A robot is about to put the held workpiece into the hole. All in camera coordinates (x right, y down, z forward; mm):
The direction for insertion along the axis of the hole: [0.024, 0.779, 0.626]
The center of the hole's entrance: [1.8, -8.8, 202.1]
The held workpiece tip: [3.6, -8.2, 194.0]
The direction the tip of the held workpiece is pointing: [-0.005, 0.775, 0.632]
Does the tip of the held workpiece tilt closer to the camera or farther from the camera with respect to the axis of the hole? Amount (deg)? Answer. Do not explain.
0°

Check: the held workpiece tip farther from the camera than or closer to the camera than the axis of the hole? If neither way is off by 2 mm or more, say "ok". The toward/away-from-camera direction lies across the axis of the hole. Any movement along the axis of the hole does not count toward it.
Closer

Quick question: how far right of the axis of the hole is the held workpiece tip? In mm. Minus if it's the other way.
2

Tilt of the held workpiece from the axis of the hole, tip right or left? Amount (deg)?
Left, 2°
